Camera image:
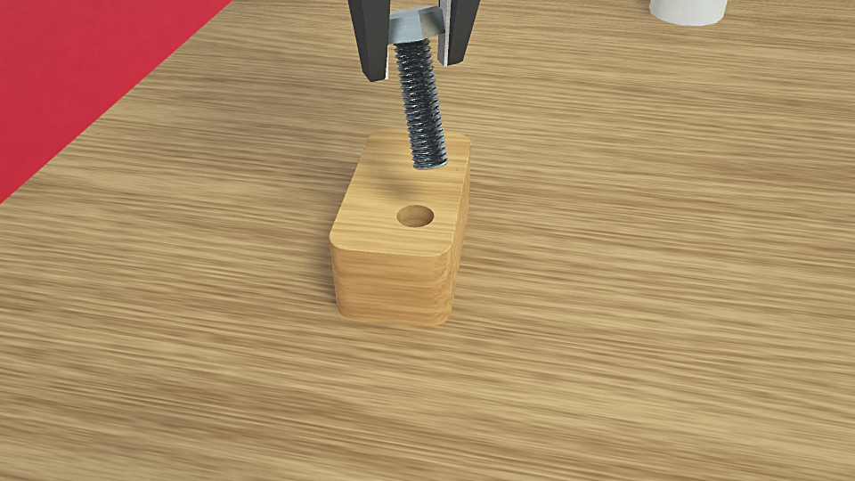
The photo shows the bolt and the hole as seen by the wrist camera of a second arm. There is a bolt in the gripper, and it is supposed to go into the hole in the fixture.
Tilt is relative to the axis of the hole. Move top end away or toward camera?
toward

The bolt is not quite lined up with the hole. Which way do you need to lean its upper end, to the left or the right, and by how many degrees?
To the right, 8°

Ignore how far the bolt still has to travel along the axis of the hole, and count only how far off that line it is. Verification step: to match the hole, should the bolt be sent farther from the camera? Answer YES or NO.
YES

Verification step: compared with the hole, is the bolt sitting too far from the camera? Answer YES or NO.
NO

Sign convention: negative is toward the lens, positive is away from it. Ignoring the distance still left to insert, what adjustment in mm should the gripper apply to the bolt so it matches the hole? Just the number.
6

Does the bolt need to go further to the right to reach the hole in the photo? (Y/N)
N

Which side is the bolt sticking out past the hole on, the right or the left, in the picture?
right
